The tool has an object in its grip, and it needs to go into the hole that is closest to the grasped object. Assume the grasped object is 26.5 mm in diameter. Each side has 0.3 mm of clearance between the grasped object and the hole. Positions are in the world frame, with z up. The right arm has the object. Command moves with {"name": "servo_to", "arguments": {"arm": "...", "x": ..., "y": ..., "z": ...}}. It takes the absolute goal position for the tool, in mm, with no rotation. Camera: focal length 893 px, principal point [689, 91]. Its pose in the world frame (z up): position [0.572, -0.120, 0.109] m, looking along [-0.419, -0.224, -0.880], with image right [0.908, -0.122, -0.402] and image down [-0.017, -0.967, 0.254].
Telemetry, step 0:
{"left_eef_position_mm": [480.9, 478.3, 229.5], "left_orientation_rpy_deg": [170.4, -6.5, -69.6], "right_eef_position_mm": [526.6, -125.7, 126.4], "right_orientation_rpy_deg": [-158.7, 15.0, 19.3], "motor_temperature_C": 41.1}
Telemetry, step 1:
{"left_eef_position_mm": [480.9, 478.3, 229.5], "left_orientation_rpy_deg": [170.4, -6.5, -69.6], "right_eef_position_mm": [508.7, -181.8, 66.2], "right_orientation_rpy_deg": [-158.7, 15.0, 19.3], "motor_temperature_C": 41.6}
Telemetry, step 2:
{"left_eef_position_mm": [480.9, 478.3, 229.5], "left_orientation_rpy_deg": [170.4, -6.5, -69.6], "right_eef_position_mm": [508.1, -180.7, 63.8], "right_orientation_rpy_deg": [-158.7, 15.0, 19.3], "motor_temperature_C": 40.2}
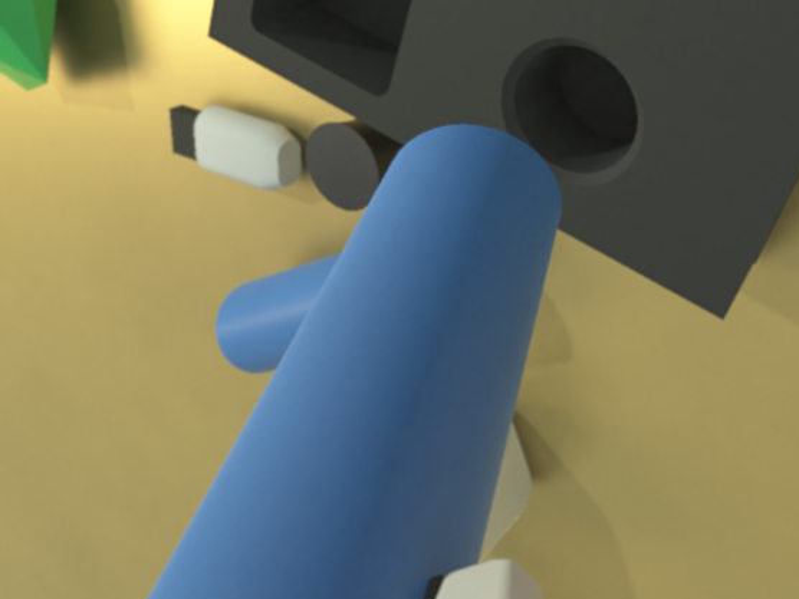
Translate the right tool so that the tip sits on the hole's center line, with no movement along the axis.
{"name": "servo_to", "arguments": {"arm": "right", "x": 503.7, "y": -181.9, "z": 64.1}}
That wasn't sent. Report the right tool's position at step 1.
[508.7, -181.8, 66.2]
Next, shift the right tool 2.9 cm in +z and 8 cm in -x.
{"name": "servo_to", "arguments": {"arm": "right", "x": 428.1, "y": -180.7, "z": 92.8}}
